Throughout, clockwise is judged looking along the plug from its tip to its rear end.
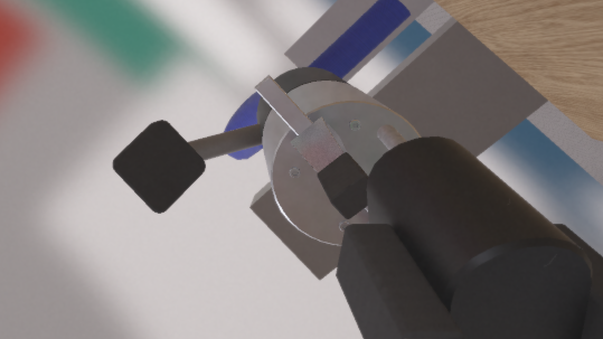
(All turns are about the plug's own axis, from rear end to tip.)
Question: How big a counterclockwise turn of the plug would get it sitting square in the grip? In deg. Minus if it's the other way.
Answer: 13.6

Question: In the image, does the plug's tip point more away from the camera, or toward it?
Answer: Away
